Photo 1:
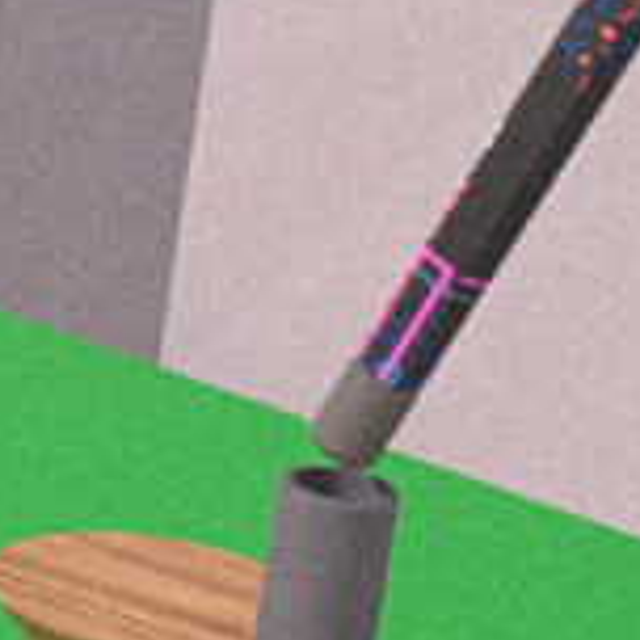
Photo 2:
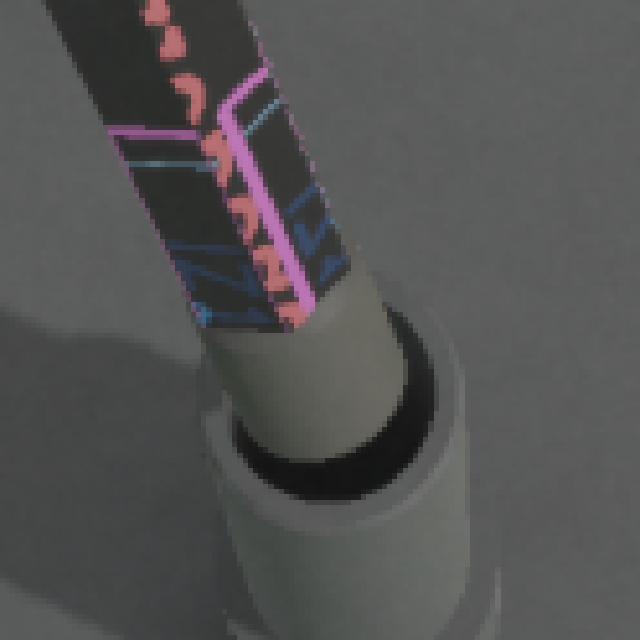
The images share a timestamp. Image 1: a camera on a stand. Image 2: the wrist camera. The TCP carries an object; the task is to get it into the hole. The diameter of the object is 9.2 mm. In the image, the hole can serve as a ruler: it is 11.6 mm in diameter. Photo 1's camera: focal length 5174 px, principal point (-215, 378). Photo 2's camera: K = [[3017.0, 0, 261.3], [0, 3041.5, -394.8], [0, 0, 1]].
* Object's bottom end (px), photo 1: (338, 452)
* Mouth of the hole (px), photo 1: (340, 484)
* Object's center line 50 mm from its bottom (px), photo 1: (555, 109)
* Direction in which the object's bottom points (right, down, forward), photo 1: [-0.47, 0.81, 0.36]
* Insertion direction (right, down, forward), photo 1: [-0.12, 0.94, 0.31]
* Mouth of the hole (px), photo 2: (328, 393)
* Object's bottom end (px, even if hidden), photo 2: (325, 393)
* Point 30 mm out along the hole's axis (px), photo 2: (297, 214)
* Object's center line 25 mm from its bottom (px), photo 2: (192, 100)
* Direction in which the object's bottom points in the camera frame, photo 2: [0.27, 0.72, 0.64]
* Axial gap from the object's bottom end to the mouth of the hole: 3.8 mm
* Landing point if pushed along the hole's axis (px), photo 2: (328, 413)
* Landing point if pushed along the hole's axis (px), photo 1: (333, 481)

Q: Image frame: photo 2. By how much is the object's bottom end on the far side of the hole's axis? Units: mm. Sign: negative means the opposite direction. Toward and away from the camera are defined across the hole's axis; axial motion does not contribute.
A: -1.0

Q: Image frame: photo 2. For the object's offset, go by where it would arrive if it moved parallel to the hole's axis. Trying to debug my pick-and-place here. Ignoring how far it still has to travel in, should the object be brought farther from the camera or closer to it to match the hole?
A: Farther

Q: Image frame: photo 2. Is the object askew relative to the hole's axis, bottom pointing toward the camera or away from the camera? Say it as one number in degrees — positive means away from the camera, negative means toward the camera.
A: -20.0

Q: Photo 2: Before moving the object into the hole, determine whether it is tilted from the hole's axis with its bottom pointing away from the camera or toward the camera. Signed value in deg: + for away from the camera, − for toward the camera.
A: -20.0
